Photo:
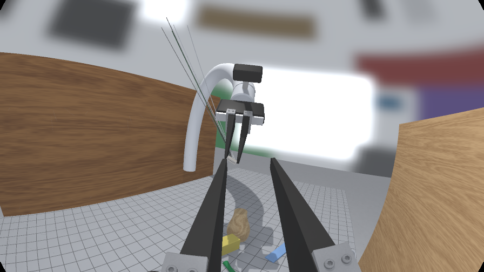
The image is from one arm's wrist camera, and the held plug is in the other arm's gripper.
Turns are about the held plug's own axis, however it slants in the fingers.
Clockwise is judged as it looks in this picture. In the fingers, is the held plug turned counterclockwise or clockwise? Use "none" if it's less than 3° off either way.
Clockwise

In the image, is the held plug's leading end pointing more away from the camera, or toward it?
Toward

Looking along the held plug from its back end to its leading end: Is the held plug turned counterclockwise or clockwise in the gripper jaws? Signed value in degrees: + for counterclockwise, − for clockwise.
25
